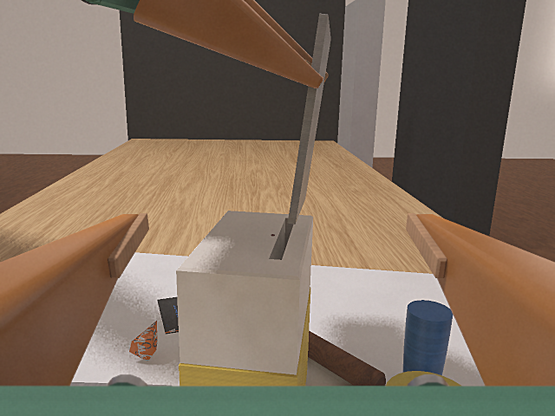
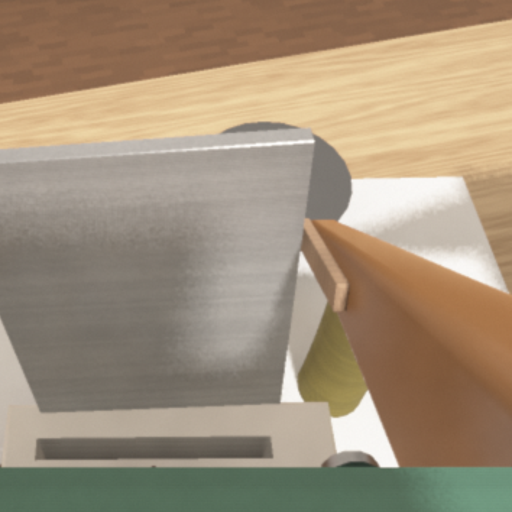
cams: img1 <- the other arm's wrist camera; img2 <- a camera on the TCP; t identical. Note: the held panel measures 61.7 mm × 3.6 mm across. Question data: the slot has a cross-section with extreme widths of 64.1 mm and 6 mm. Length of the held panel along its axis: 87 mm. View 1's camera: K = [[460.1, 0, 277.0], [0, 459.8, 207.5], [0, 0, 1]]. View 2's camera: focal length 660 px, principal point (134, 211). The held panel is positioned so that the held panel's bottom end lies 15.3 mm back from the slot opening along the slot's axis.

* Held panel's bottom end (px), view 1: (297, 209)
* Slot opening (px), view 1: (283, 236)
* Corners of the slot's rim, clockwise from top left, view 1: (285, 217), (295, 218), (281, 259), (268, 258)
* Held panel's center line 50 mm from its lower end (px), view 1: (313, 109)
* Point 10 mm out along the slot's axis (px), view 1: (284, 217)
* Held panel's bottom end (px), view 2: (158, 402)
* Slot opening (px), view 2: (153, 448)
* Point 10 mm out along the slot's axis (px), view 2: (153, 435)
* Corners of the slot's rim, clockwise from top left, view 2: (36, 438), (270, 435), (273, 458), (34, 460)
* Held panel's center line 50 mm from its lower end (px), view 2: (141, 285)
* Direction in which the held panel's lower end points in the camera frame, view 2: [0.10, 0.69, 0.72]
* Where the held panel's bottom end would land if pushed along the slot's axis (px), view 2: (158, 423)
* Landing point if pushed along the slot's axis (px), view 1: (296, 238)
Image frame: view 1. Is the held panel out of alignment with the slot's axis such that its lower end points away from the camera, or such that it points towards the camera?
Towards
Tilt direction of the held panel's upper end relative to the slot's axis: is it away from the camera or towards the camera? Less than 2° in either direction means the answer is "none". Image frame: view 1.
Away
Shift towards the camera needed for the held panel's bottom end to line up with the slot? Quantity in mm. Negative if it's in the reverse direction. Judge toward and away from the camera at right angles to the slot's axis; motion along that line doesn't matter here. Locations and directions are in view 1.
-2
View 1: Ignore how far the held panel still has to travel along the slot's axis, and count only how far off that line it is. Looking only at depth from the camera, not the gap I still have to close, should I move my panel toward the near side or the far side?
Toward the far side.
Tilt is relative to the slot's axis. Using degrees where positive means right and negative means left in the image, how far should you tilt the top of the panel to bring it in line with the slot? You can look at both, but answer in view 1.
-7°
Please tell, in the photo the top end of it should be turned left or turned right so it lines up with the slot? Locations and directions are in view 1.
left
